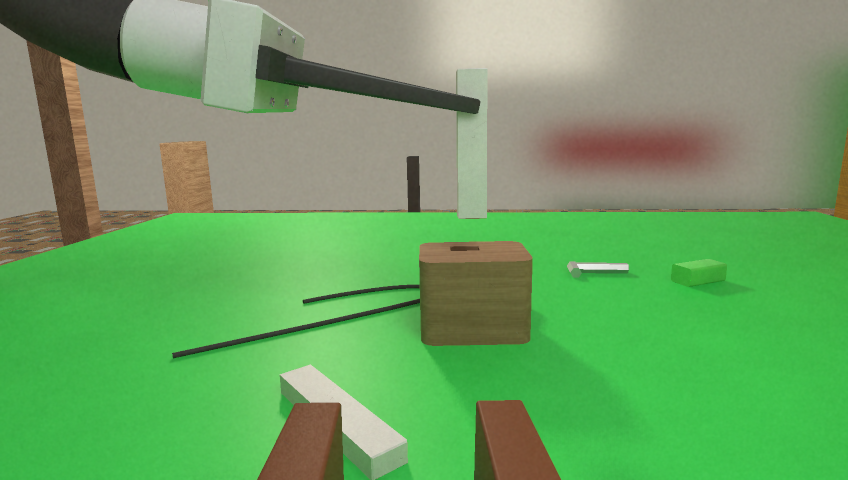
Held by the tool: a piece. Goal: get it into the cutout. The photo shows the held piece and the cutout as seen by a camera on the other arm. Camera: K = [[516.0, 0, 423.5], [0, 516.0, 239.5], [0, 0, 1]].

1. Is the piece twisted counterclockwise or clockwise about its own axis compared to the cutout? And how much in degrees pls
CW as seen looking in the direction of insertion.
counterclockwise, 1.1°

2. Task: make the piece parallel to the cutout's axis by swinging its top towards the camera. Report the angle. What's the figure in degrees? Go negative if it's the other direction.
1.9

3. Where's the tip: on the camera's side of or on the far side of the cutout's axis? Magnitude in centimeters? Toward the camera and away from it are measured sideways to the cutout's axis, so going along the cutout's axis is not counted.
Unclear from this view: probably between 2.0 cm to the camera's side and 0.8 cm to the camera's side. A closer look or another angle would help.

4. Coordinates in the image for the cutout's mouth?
(464, 248)

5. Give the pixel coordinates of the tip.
(471, 217)

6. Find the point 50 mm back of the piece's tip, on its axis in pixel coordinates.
(471, 135)

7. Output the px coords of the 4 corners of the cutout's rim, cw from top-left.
(450, 246), (478, 245), (480, 250), (451, 250)

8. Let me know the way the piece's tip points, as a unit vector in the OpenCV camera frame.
[0.02, 0.98, 0.19]

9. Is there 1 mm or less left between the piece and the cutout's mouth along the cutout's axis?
no

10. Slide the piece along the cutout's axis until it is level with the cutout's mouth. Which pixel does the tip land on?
(471, 254)

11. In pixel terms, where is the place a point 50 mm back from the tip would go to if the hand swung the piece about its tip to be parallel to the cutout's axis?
(471, 135)
